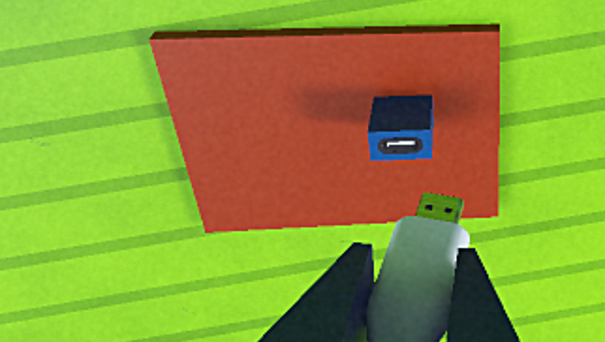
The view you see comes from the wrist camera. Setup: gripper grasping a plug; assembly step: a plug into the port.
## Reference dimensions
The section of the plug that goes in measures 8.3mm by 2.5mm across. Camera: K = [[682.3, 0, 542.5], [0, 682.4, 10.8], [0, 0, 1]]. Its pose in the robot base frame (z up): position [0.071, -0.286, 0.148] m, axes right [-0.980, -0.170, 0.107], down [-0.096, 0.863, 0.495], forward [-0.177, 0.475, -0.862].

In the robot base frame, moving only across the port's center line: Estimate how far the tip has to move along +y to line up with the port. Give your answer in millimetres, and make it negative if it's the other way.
17.3
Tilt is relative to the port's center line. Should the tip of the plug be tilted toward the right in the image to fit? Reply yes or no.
no
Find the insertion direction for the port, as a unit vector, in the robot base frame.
[0.00, 0.00, -1.00]
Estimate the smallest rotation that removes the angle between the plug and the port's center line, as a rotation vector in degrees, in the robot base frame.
[11, -12, 0]
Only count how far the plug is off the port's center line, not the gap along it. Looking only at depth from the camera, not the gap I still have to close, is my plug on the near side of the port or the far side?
It's on the near side.
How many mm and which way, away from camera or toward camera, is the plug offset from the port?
17.1 mm toward the camera.
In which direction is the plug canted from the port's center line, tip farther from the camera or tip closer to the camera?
Closer
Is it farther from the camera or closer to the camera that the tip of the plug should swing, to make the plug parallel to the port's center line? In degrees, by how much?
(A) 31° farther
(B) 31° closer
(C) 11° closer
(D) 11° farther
D
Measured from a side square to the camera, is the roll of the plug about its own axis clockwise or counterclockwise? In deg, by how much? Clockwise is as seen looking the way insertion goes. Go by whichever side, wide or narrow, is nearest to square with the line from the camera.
Counterclockwise, 11°
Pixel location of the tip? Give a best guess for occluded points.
(443, 198)
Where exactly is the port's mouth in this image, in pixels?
(400, 145)
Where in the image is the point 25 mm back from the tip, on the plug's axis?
(404, 326)
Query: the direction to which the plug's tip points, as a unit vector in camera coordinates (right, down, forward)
[0.14, -0.62, 0.77]
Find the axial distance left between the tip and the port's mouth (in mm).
34.2 mm
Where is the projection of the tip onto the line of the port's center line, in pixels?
(387, 259)
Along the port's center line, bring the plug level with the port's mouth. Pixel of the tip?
(445, 90)
